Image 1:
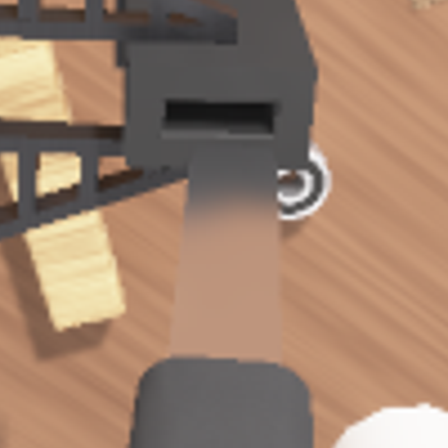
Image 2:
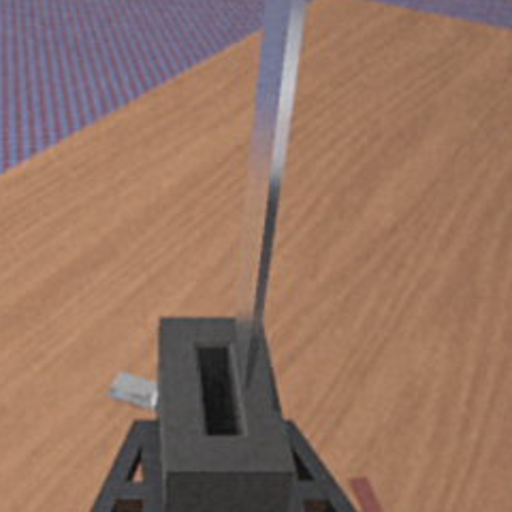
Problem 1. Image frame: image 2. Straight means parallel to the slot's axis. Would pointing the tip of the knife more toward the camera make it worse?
No
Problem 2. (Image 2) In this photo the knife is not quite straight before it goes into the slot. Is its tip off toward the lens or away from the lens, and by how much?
Away from the lens, 5°
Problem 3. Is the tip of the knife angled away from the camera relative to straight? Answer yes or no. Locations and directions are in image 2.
yes
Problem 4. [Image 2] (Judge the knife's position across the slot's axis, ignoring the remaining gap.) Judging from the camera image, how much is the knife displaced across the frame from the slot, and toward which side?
2.6 mm toward the right
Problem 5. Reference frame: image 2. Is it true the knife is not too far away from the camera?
No
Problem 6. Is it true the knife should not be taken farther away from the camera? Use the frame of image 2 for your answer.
Yes
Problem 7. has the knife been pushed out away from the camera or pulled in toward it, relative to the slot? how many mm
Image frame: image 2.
pushed out away from the camera, 2.7 mm
